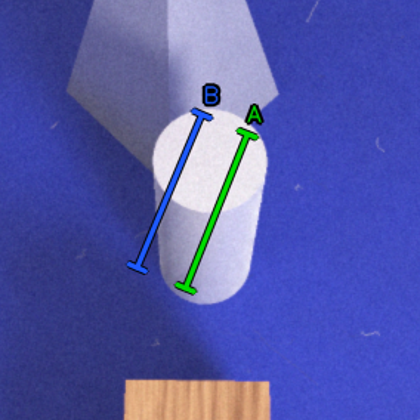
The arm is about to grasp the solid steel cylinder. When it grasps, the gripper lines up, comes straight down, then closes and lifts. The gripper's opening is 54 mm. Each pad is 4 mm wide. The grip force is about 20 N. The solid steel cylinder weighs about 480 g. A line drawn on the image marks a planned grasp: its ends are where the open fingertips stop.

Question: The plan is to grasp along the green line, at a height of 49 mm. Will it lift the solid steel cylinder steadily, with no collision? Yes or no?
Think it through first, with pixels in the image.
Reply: Open fingertips: (185, 288) and (247, 134)
Way in: clear.
The fingers overlap it by 32 mm from their tips.
Width at the pads: 30 mm
Once gripped, the pads press on it about 5° from head-on.
Weight: about 480 g
Center of mass: (207, 216), 3 mm horizontally from the middle of where it's gripped
The pads can hold that.
Answer: Yes
